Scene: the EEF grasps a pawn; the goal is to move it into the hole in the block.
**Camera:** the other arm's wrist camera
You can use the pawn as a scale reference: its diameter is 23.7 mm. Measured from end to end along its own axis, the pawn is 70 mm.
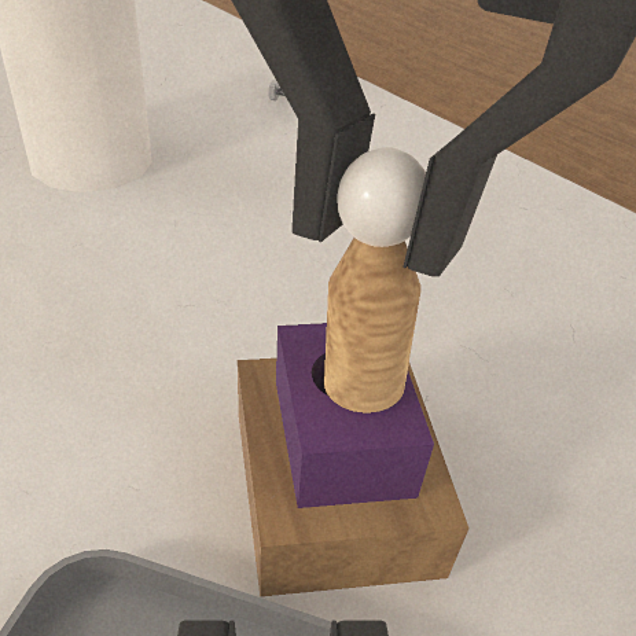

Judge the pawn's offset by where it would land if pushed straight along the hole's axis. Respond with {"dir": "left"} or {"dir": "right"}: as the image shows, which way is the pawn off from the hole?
{"dir": "right"}
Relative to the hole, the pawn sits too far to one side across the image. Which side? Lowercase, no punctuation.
right
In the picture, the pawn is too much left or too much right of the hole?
Too much right
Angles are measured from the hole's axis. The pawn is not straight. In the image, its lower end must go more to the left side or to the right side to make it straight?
left
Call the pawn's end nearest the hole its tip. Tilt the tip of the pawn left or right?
Left
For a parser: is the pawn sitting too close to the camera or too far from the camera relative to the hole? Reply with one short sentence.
It is too close to the camera.
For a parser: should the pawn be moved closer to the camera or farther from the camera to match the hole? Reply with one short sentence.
It should be moved farther from the camera.
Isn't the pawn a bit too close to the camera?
Yes
